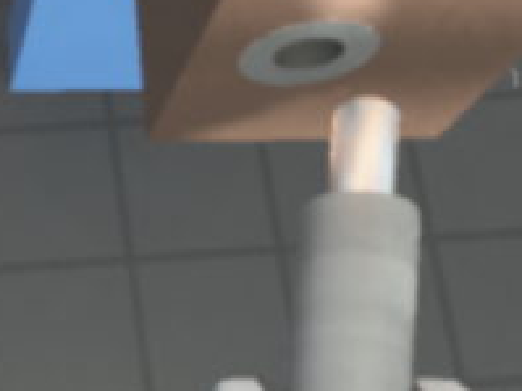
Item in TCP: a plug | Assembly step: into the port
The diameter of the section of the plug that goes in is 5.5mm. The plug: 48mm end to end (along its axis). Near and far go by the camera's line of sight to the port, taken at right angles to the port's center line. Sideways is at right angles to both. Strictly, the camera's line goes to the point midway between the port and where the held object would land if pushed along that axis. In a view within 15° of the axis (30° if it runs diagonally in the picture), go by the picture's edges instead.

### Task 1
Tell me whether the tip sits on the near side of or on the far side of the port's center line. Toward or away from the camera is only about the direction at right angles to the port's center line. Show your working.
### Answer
Tip at (367, 107), port at (308, 54)
Gap along the axis ≈ 4.2 mm
Pushed straight in, it lands at (361, 66)
Its miss has a component of 22.4 px to the far side
Scale that way ≈ 4.81 px/mm
Offset = 22.4 / 4.81 = 4.7 mm
Final answer: far side
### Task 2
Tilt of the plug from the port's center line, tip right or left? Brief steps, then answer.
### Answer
Tip at (367, 107)
20 mm back along its center line: (353, 308)
If it were straight, that would be at (395, 316)
The difference has a component of 41.4 px left
At about 12.6 px/mm, that's 41.4 / 12.6 = 3.3 mm
Its tail end leans asin(3.3 / 20) = 9° that way, so its tip points right
Final answer: right
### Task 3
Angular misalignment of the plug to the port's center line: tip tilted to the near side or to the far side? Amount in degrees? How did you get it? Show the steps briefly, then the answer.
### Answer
If it were straight, the plug would be seen about 66° from end-on
It's seen about 59° from end-on
Its tail end leans 66 - 59 = 7° to the near side, so its tip points to the far side
Final answer: 7° to the far side
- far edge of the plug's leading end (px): (367, 118)
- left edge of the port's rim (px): (272, 60)
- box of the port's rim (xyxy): [272, 37, 345, 70]
